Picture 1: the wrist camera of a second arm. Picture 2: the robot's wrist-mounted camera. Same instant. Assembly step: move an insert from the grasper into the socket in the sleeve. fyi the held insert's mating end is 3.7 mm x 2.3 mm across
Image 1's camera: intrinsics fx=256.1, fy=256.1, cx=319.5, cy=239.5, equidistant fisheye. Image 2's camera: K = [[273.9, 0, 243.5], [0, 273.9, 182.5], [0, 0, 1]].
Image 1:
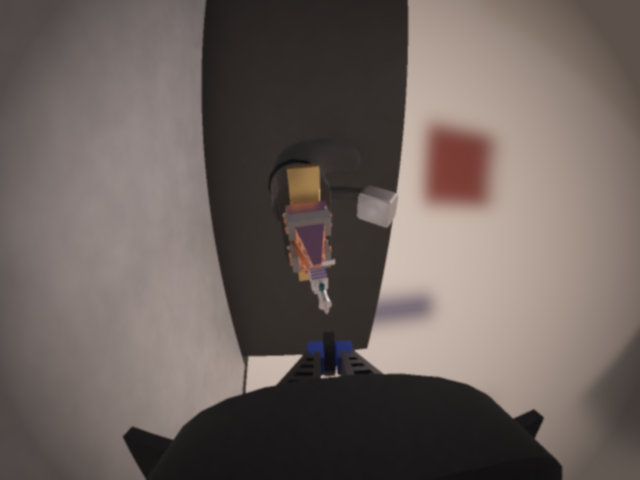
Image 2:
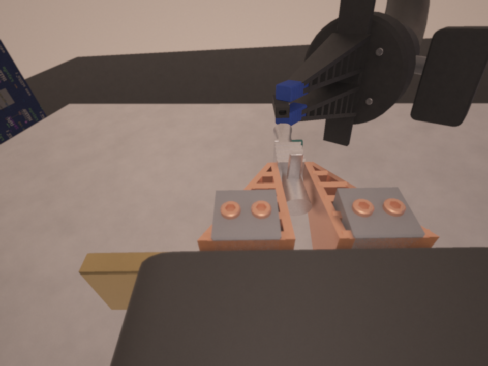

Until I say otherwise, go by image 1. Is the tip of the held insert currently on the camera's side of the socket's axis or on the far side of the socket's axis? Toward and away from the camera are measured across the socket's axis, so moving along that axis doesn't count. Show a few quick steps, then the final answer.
Image 1: leading end at [327, 313], socket at [328, 334]
Image 2: leading end at [281, 124], socket at [282, 112]
Let g be the gap along the axis, d the offset away from image 1's camera, and s the offset to the right in image 1
s ≈ -0.2 mm
In image 1 it looks 13.0 mm out along the axis: 0.88 g - 0.48 d = 13.0
In image 2 it looks -2.0 mm across the axis (right is positive): -0.94 d + 0.33 s = -2.0
Solving: g = 15.9 mm, d = 2.1 mm
Answer: Far side
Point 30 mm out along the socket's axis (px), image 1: [326, 292]
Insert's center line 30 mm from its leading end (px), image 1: [317, 276]
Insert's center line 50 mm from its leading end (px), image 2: [295, 201]
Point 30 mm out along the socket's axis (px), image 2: [289, 136]
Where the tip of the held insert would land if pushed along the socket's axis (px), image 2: [278, 113]
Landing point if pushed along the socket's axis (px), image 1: [328, 336]
